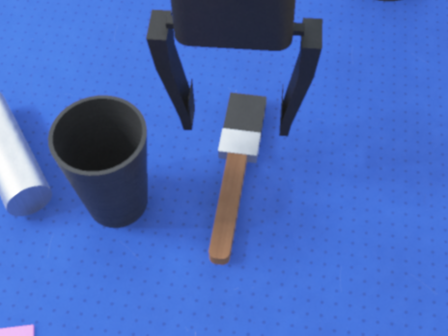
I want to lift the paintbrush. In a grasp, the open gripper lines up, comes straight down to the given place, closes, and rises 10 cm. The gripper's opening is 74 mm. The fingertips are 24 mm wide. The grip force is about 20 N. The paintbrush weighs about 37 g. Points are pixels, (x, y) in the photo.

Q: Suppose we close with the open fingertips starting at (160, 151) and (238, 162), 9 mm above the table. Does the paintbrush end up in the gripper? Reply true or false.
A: false
